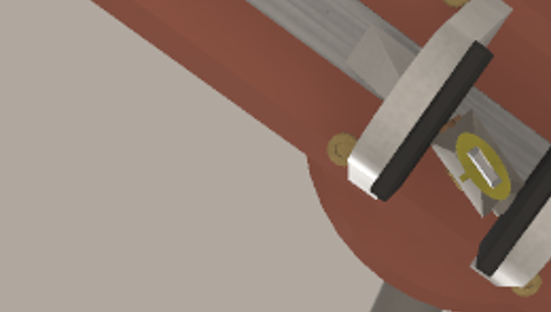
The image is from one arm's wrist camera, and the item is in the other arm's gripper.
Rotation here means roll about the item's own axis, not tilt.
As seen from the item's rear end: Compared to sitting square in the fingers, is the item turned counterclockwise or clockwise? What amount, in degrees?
counterclockwise, 18 degrees
